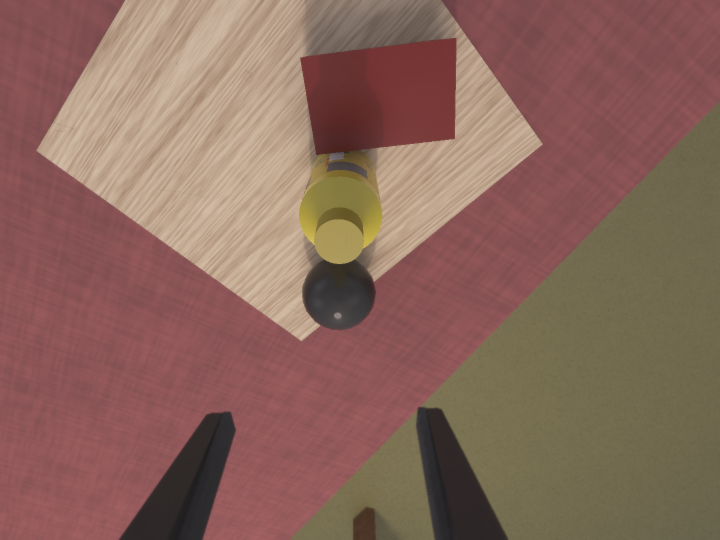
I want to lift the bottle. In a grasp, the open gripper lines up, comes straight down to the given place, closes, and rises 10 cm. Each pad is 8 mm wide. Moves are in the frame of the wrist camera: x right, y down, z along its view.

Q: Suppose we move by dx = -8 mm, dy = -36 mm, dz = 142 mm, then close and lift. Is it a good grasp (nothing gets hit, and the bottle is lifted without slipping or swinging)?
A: No.

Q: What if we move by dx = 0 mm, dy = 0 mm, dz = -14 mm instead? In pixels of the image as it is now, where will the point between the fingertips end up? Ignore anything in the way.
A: [320, 439]

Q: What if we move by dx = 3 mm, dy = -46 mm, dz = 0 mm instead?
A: [336, 253]
